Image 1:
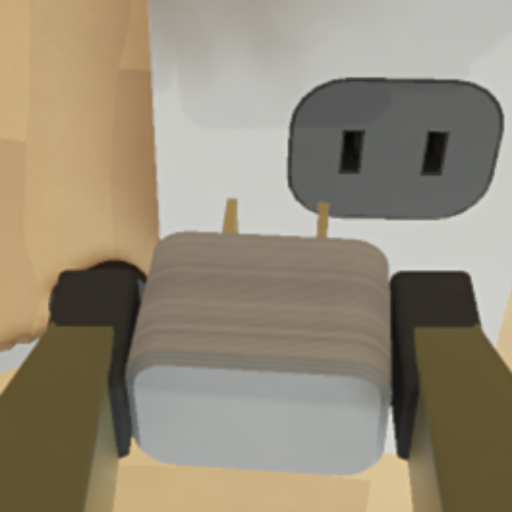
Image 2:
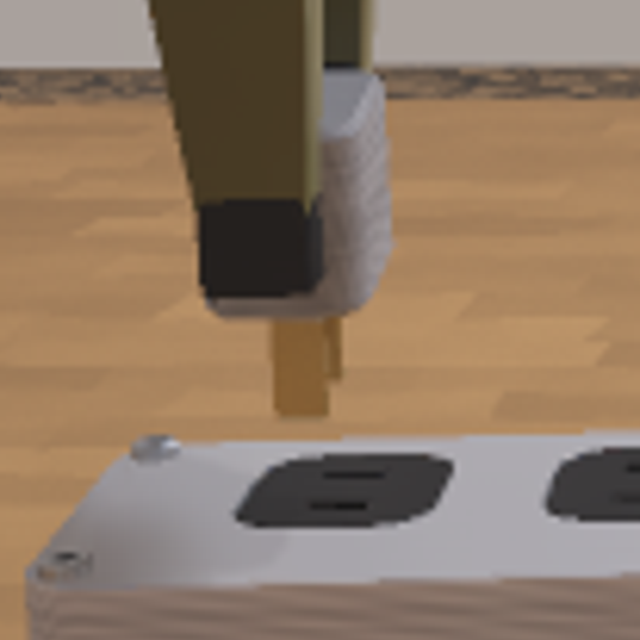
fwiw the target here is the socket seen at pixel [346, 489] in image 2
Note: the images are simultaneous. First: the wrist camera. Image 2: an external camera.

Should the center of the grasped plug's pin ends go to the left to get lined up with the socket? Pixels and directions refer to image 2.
no
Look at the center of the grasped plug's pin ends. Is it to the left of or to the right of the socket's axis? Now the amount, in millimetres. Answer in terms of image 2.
left, 3.8 mm
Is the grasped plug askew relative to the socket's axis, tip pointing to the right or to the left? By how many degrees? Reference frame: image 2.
right, 1°
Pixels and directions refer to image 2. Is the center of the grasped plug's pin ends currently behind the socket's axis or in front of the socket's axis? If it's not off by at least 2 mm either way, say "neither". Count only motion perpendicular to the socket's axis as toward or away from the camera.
in front
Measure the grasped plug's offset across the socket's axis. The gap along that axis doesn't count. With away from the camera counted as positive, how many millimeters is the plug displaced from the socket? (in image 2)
-17.4 mm
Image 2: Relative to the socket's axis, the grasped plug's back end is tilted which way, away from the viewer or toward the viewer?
toward
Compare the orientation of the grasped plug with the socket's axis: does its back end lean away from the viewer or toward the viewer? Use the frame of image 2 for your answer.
toward
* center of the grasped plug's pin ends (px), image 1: (277, 216)
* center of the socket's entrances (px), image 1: (393, 152)
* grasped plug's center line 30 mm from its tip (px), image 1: (261, 370)
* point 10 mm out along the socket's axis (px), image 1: (398, 192)
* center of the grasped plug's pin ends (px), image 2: (310, 400)
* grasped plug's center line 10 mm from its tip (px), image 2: (305, 322)
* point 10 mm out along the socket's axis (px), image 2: (342, 414)
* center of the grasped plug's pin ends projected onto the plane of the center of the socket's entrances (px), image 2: (317, 533)
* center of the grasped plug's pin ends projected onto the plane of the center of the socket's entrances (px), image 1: (277, 147)
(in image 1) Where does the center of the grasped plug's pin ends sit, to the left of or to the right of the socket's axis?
left
